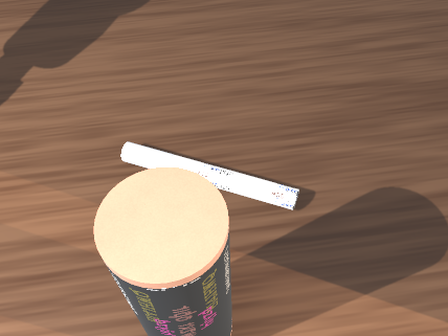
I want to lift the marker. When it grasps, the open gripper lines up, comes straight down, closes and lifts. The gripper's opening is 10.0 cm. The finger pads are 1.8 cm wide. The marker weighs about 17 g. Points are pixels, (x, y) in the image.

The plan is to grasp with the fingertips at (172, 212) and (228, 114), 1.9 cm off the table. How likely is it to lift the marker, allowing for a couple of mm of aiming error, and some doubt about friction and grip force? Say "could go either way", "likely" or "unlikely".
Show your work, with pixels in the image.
Way in: clear.
Between the pads: nothing. They close 0.3 cm short of it.
Answer: unlikely
